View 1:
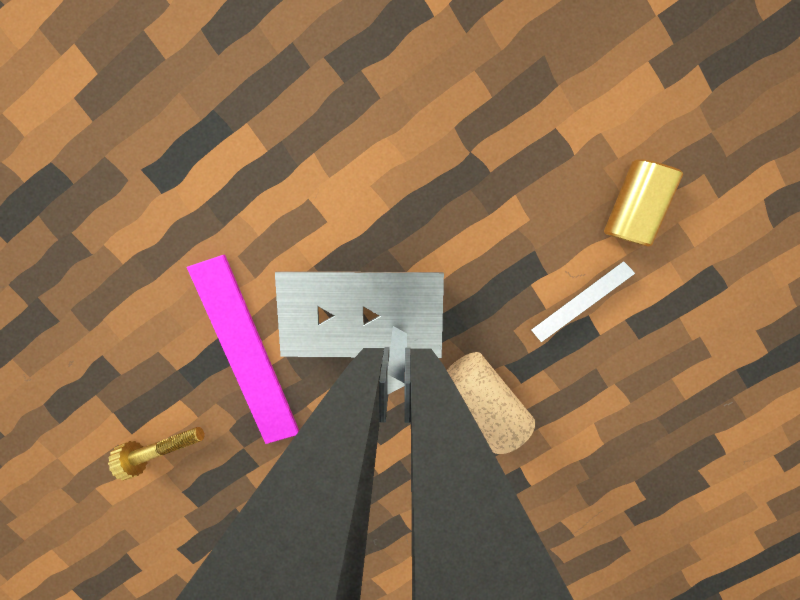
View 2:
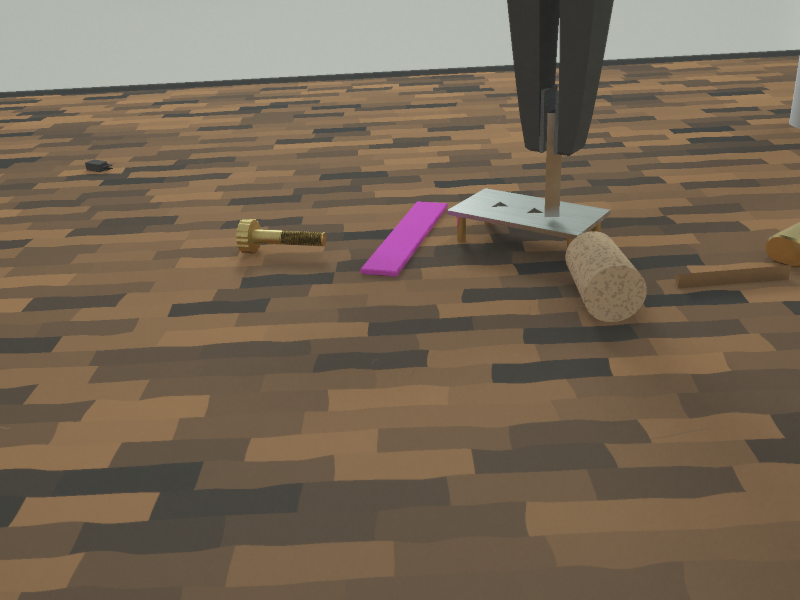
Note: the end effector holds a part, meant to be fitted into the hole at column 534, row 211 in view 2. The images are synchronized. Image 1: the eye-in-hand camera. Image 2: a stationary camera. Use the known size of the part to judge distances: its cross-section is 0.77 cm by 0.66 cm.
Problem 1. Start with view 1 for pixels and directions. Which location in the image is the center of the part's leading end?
[397, 333]
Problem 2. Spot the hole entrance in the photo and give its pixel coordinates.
[368, 316]
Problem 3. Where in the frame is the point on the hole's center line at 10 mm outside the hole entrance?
[366, 322]
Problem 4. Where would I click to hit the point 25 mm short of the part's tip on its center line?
[396, 353]
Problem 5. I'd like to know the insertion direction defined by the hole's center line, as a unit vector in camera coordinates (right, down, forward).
[0.02, -0.24, 0.97]
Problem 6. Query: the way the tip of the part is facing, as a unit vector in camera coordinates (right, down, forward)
[0.02, -0.24, 0.97]
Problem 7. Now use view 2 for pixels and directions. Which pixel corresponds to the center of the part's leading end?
[551, 215]
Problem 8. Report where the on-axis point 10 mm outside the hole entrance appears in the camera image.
[535, 193]
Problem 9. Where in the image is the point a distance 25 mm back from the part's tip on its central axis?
[553, 169]
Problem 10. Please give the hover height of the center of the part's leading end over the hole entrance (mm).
2
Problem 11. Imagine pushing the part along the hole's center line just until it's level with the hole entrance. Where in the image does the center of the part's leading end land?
[551, 220]
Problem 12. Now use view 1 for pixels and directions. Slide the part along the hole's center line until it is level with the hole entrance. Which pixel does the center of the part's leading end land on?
[397, 332]
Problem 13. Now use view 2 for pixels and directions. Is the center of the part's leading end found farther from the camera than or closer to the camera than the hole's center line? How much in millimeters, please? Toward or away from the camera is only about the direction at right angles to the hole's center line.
13 mm closer
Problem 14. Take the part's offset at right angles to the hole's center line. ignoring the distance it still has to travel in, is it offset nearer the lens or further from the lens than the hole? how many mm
nearer the lens, 13 mm
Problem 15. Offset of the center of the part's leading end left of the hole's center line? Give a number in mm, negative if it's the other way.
-9
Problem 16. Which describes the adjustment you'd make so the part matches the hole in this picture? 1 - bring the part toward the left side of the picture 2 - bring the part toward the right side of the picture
1
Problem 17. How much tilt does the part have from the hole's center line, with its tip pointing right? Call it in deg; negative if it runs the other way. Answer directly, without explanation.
0
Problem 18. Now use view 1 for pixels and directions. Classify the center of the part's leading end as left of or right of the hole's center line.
right
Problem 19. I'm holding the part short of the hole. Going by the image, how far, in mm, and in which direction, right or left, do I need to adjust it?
15 mm, left
